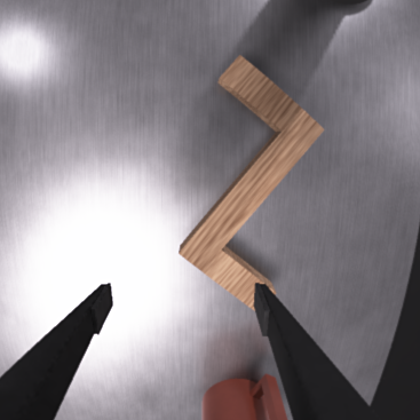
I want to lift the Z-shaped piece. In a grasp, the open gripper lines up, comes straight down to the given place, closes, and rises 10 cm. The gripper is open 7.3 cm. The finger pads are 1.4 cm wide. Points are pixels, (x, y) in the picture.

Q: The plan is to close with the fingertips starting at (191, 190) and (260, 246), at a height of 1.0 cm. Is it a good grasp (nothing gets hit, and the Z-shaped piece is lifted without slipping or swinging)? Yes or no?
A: Yes
